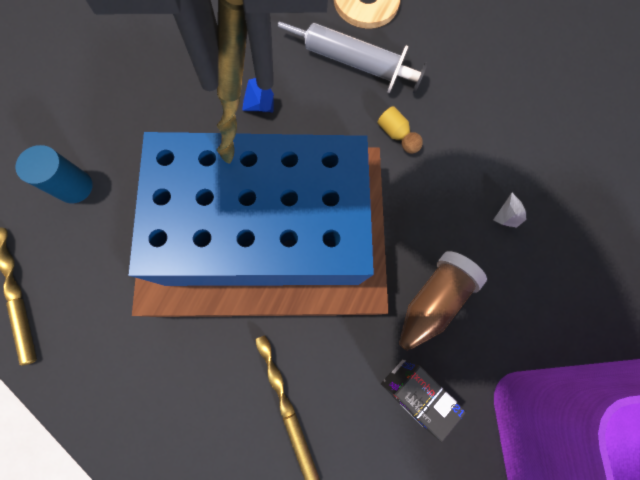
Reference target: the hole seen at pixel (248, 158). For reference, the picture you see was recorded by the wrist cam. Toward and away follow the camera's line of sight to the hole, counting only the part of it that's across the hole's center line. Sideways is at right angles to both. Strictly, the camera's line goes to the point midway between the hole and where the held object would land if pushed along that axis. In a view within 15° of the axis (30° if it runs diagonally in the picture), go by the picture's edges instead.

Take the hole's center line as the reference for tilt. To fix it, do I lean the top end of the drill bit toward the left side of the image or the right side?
Left side

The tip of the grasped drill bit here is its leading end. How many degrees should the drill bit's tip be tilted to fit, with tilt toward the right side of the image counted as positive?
12.6°

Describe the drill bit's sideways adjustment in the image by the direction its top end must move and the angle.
Left, 12.6°

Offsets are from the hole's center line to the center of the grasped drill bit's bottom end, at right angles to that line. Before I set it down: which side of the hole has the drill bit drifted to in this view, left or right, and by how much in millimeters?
Left, 8.7 millimeters

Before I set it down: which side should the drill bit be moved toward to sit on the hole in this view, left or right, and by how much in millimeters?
Right, 8.7 millimeters
